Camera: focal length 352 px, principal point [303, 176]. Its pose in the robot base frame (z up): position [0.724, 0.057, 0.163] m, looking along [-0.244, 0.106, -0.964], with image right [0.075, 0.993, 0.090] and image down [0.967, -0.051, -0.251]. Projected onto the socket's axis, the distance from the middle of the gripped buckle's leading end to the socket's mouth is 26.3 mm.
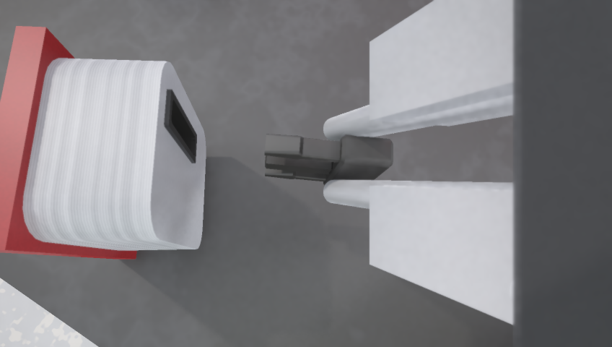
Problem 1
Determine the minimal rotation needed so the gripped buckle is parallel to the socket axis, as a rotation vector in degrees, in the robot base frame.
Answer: [1, 0, 5]

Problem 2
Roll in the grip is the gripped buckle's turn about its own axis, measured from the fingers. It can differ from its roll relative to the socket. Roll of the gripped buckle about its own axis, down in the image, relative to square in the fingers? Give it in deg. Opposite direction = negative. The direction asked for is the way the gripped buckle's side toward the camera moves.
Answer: -14

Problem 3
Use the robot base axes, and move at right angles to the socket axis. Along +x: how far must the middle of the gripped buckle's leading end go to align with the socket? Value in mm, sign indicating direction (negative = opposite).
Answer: -8.8

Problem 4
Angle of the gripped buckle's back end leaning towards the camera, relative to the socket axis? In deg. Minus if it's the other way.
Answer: 1

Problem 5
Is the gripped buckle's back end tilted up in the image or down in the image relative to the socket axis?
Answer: down

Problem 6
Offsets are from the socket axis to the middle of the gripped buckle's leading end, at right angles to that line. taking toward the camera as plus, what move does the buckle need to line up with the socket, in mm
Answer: -3.2 mm

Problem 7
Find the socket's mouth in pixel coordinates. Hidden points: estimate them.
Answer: [185, 131]

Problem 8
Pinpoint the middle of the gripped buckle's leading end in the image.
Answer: [265, 157]

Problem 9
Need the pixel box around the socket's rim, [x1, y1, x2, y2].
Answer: [171, 97, 195, 157]

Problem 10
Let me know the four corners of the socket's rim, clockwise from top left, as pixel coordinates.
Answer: [172, 97], [195, 138], [194, 157], [171, 121]

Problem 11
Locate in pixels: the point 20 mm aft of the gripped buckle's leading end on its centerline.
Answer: [325, 163]

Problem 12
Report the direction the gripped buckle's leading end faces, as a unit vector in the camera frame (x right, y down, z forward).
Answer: [-0.99, -0.09, -0.08]

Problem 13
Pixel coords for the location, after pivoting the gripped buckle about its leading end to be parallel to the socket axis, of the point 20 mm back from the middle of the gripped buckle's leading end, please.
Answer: [325, 157]

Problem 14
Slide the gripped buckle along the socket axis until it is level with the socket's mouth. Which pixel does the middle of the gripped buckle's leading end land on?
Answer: [183, 156]

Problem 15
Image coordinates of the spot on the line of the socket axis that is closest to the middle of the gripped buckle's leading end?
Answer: [265, 132]
